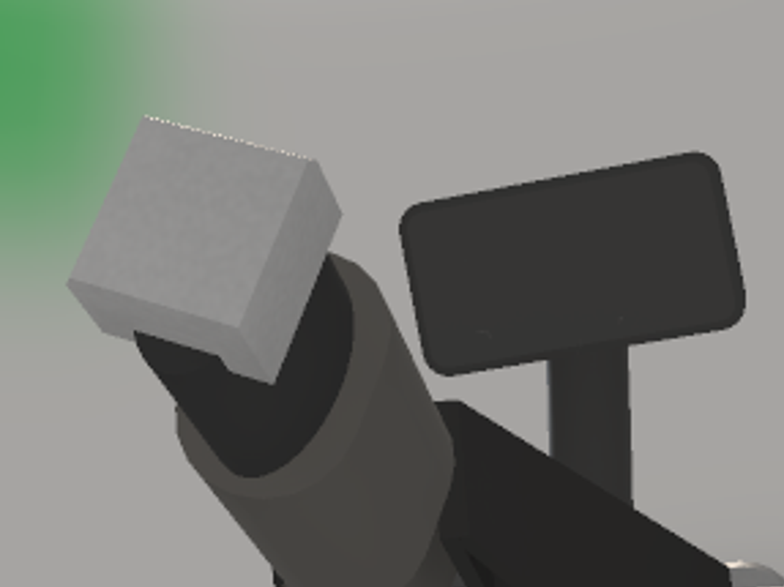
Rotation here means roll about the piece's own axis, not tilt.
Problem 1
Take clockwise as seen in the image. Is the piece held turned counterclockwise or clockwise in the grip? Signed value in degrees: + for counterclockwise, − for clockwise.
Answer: -24
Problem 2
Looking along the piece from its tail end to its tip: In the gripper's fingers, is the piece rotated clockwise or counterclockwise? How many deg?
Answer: Counterclockwise, 24°
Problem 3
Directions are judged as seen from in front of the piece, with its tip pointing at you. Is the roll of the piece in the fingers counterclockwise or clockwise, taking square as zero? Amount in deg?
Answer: Clockwise, 24°
